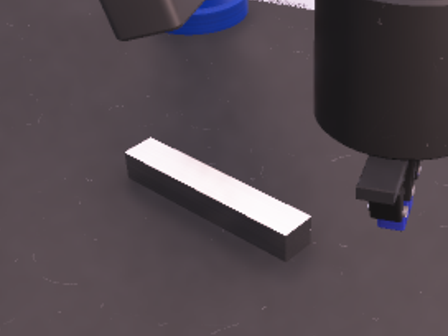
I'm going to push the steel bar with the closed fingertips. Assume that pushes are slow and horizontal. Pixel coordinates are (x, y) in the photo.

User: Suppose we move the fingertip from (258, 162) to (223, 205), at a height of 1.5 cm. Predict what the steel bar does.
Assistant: It slides, and turns clockwise by about 30° (seen from above).
